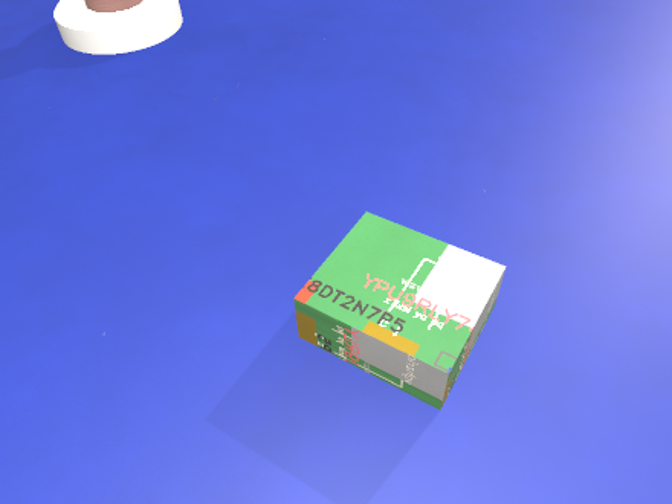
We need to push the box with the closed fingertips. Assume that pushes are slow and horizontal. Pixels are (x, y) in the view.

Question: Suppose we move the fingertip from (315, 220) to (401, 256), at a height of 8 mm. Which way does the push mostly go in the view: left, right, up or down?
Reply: right

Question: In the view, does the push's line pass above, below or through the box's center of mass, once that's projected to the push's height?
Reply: Above it

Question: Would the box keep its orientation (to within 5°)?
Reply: No
